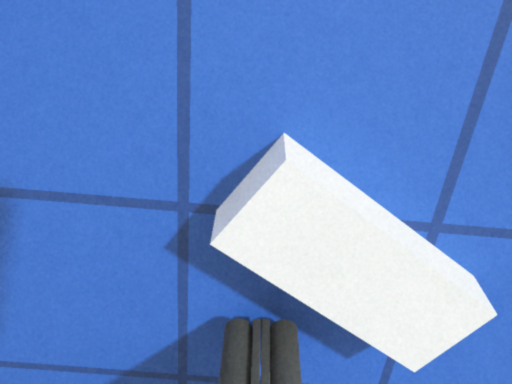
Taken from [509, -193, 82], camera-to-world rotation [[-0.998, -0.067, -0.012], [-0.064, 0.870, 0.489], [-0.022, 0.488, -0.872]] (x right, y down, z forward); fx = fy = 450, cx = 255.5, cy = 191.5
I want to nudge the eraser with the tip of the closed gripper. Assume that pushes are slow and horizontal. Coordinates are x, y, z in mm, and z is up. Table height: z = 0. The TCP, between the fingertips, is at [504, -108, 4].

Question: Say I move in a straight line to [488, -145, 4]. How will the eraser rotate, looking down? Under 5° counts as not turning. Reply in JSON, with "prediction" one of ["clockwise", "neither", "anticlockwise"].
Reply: {"prediction": "clockwise"}

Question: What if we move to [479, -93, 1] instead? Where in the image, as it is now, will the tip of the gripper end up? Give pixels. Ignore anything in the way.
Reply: [349, 377]

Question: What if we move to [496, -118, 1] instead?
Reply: [295, 304]
